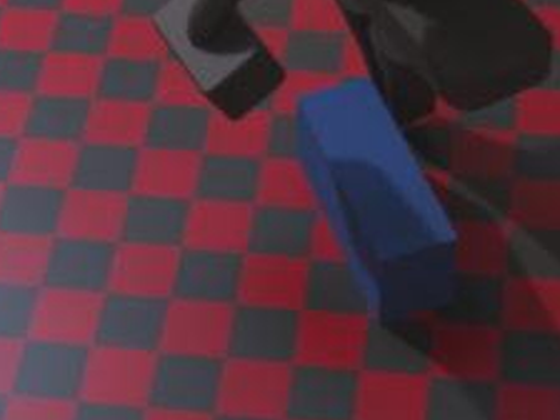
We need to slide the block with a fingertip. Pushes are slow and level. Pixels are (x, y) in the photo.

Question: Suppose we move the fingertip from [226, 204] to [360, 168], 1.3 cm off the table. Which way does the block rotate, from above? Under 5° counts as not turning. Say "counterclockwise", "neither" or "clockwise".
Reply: clockwise
